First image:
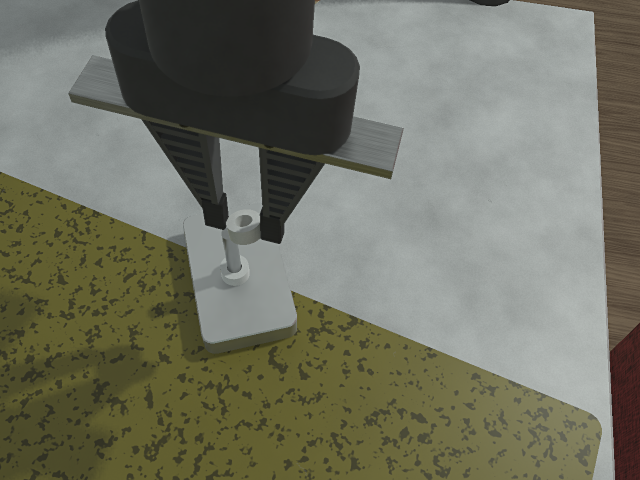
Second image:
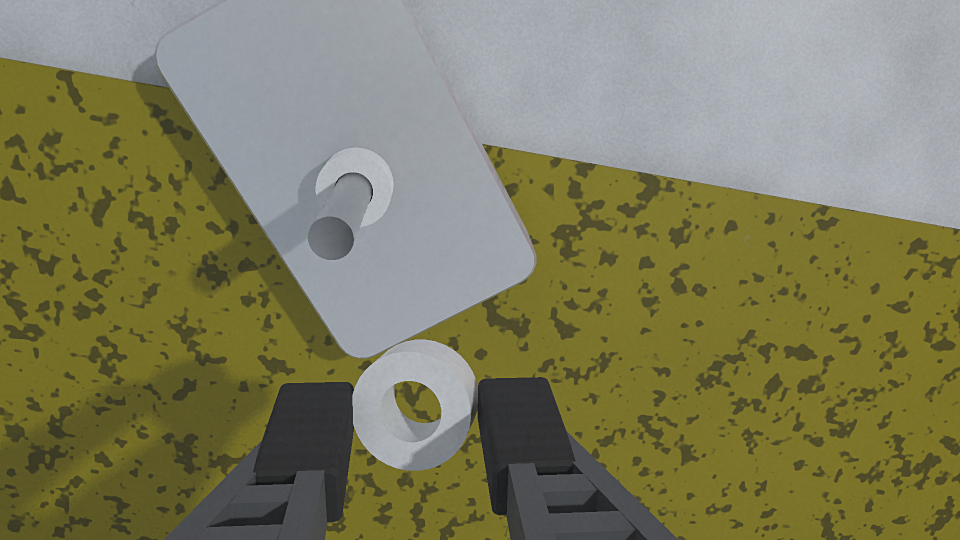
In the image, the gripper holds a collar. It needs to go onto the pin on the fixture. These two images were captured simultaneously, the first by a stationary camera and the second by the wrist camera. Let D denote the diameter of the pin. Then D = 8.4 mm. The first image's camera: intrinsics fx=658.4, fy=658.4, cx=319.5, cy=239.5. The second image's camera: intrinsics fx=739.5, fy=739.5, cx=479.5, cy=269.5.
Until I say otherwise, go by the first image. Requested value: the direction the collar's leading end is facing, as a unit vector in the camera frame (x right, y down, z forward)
[0.10, 0.73, 0.68]

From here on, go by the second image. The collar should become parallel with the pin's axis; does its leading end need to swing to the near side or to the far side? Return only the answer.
near side

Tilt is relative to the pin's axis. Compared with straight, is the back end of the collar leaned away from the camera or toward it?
Toward the camera

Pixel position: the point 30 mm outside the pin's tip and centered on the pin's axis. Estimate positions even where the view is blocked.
[302, 298]

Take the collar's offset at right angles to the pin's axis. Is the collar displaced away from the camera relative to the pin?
Yes

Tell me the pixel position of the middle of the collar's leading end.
[423, 394]

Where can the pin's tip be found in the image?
[330, 238]

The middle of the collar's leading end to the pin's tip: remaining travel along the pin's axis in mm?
30.5 mm

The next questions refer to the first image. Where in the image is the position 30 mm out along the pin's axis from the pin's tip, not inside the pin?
[223, 202]

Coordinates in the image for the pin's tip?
[228, 233]

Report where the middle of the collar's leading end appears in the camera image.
[246, 233]

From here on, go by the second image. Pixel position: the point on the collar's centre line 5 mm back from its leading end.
[415, 404]

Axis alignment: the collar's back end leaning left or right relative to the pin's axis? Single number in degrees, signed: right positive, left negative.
-13

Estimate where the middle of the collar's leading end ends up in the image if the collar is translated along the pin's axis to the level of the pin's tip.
[426, 317]

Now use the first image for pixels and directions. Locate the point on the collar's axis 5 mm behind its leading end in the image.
[244, 226]

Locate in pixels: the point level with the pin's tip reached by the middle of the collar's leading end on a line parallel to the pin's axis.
[250, 263]
